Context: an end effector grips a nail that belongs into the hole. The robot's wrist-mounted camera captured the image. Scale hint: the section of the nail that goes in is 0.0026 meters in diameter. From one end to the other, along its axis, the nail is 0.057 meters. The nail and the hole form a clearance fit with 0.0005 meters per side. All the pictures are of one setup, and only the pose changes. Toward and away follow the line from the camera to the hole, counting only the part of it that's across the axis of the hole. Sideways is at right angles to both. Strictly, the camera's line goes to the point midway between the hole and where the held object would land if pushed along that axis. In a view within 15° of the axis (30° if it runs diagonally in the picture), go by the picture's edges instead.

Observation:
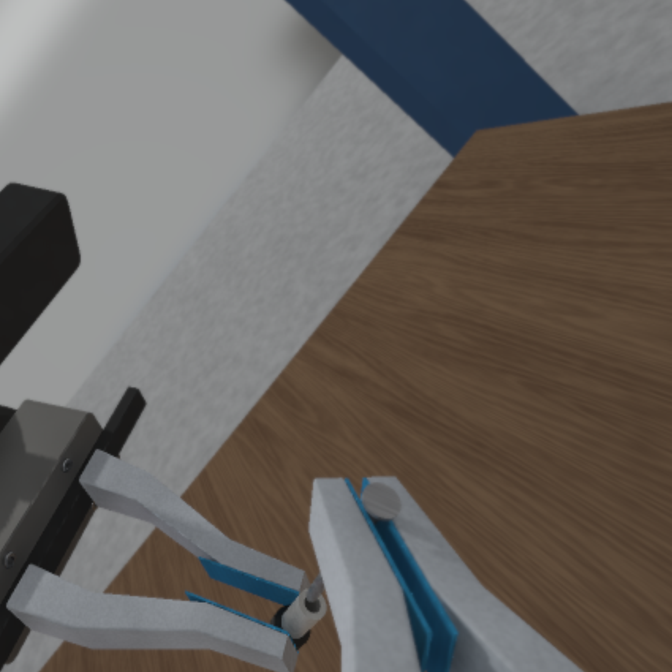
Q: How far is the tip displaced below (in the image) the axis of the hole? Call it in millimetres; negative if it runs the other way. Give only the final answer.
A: -1
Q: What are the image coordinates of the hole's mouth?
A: [312, 603]

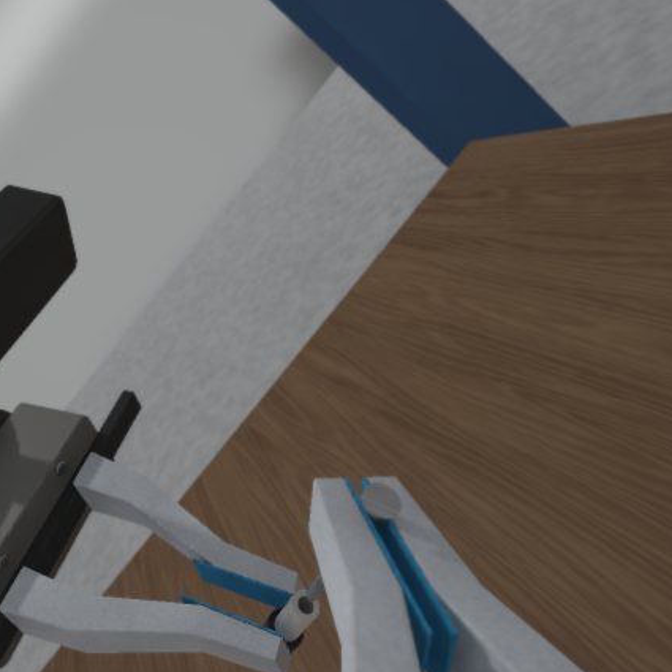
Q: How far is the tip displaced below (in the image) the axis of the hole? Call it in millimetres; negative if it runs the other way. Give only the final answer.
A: -1
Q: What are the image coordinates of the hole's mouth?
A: [305, 605]

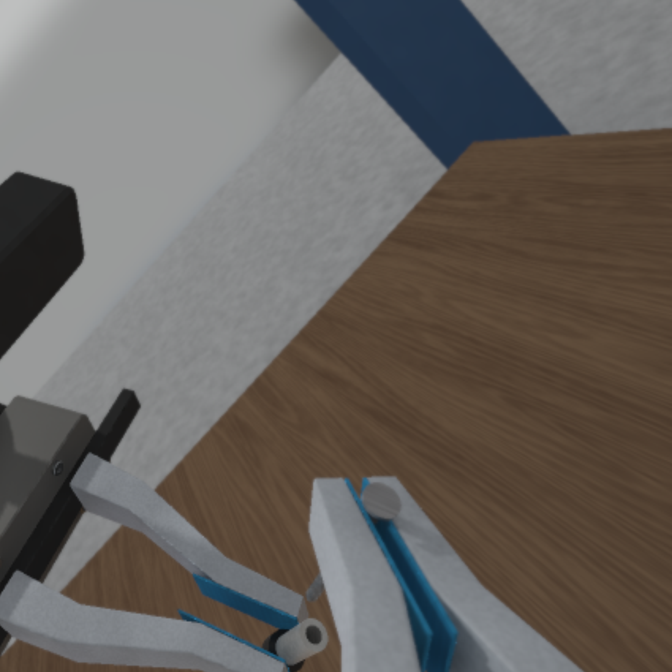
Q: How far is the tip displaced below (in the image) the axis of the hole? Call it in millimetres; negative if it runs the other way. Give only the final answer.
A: -7
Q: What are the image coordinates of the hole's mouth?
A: [313, 634]

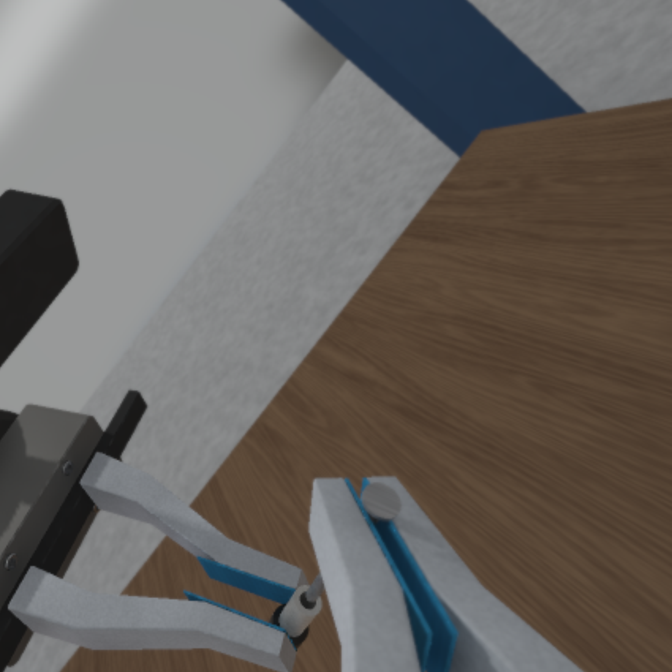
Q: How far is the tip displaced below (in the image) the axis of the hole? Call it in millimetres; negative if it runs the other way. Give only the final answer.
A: 0
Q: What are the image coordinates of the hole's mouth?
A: [307, 600]

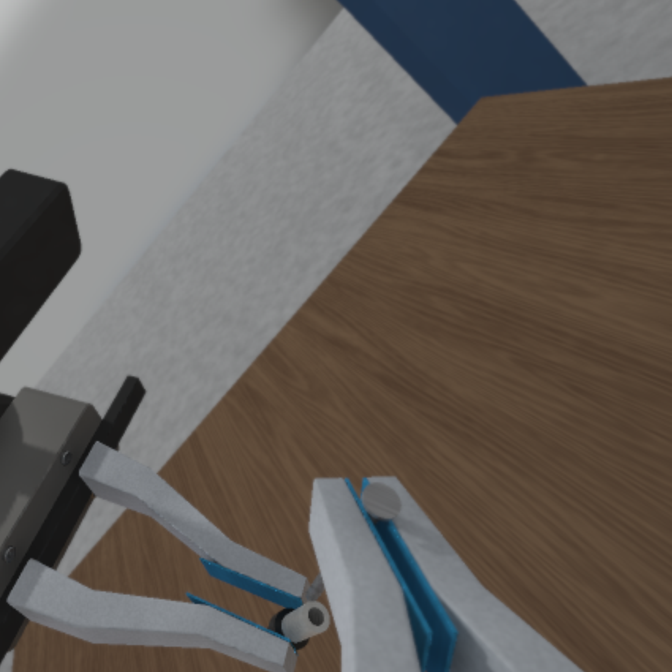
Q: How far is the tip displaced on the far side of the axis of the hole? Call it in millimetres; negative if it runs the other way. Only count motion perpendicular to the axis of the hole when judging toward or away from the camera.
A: -1
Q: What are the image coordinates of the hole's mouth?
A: [316, 616]
